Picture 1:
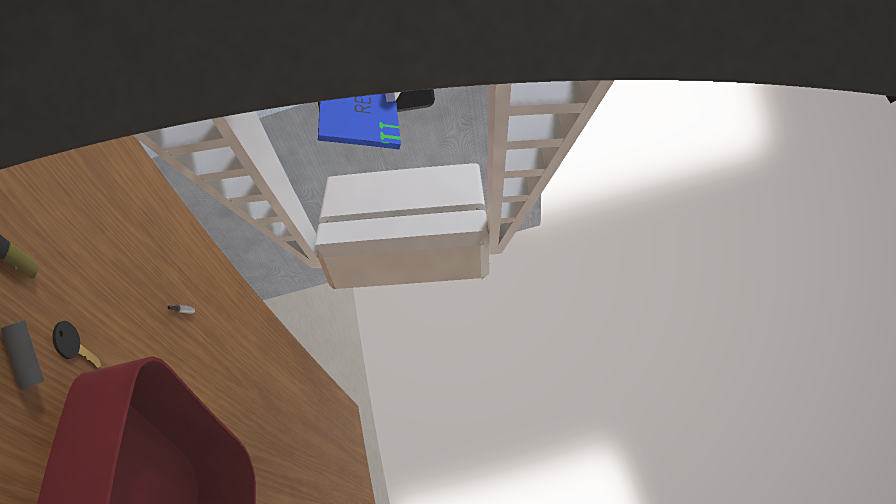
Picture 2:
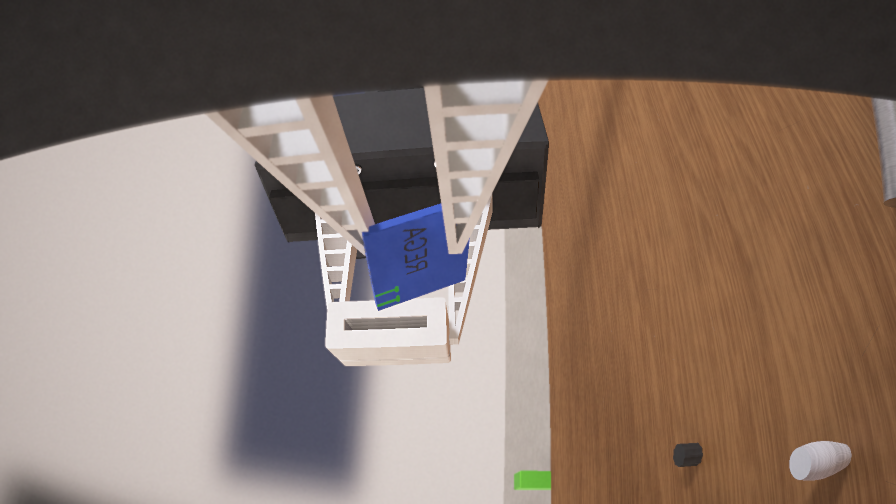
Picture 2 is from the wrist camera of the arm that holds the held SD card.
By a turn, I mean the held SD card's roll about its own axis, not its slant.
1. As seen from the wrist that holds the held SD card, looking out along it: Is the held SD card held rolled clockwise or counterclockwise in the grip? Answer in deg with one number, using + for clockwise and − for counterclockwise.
-22
